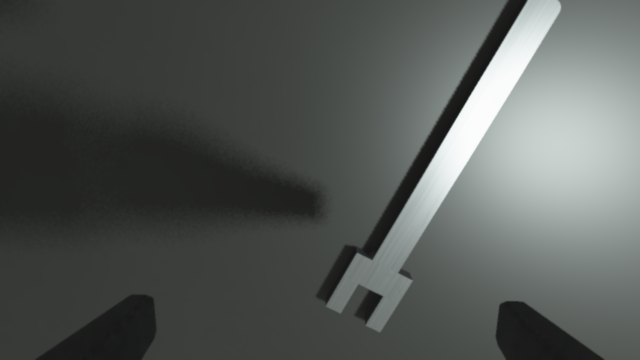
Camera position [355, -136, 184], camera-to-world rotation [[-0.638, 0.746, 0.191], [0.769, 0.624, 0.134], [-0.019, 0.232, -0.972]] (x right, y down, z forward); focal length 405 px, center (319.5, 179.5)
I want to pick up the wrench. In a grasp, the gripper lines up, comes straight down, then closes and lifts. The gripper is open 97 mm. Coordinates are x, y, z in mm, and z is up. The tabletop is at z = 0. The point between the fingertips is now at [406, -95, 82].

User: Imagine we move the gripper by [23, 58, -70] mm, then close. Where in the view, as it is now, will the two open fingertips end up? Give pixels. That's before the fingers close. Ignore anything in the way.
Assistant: [287, 336] and [489, 340]

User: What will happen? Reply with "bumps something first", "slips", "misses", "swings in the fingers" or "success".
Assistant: misses

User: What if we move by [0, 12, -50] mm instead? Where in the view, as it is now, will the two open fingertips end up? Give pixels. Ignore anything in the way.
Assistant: [229, 263] and [467, 267]
